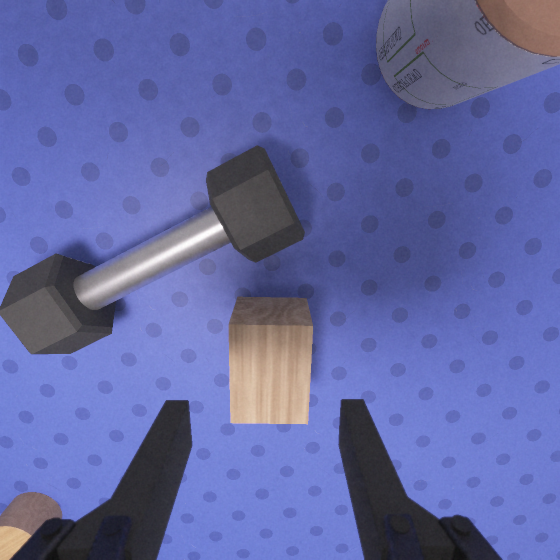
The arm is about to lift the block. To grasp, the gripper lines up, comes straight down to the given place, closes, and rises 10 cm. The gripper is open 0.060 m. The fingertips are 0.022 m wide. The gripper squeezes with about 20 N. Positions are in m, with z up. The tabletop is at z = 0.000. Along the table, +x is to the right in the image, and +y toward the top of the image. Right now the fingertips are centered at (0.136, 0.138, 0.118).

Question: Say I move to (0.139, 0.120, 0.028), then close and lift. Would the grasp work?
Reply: Yes.

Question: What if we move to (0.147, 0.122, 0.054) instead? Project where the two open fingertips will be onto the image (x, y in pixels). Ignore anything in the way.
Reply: (237, 372) and (339, 372)

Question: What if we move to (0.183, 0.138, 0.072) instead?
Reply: (299, 364) and (413, 363)

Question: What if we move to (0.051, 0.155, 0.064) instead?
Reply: (53, 327) and (166, 327)

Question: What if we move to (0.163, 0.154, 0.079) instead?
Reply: (261, 342) and (382, 342)

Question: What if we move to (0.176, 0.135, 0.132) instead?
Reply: (290, 455) and (452, 454)

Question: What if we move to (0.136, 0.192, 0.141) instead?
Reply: (160, 320) and (360, 319)

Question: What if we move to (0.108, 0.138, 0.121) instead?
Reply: (118, 427) and (269, 427)

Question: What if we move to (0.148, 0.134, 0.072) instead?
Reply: (235, 370) and (347, 370)
